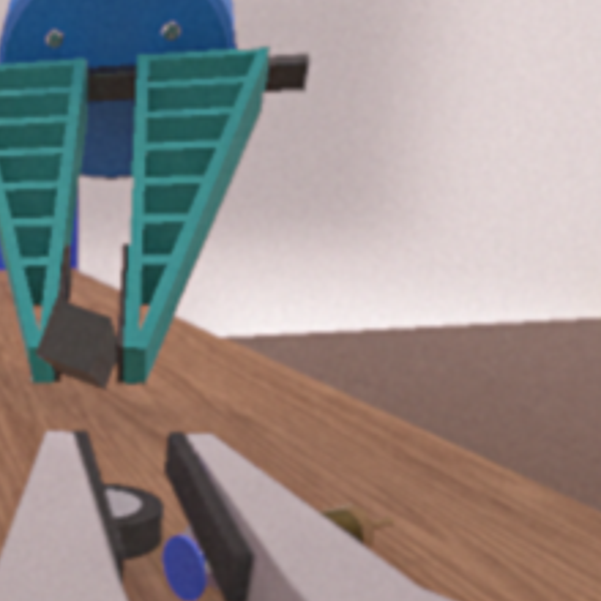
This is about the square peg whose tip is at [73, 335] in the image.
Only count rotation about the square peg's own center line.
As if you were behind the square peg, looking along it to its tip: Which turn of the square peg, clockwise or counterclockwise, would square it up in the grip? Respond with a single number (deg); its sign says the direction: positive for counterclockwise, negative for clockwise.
-19

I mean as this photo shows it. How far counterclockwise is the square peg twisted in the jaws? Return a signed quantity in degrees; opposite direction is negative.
-19
